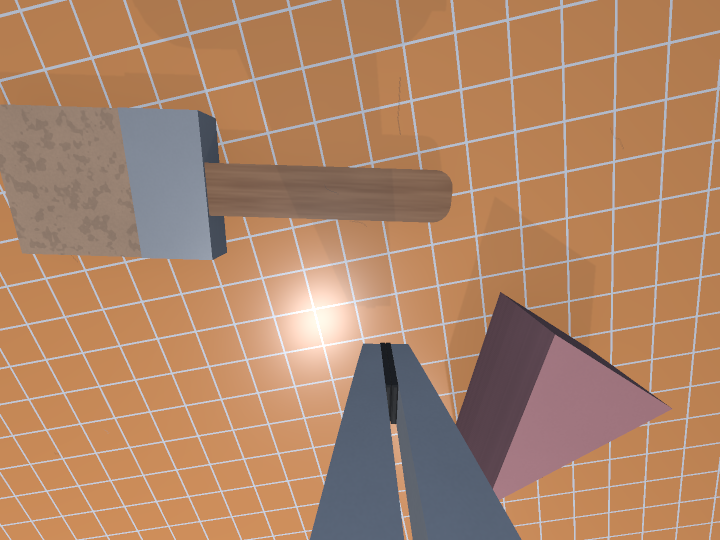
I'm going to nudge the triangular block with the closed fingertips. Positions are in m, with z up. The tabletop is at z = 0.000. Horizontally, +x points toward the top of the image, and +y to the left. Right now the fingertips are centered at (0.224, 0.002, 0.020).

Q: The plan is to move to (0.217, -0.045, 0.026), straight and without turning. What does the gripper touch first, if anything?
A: The triangular block

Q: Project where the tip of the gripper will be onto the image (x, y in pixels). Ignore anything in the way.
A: (515, 385)

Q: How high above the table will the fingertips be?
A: 0.026 m

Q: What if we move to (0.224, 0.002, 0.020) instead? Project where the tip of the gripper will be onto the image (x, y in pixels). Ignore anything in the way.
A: (384, 358)

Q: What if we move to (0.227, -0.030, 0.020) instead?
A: (471, 351)
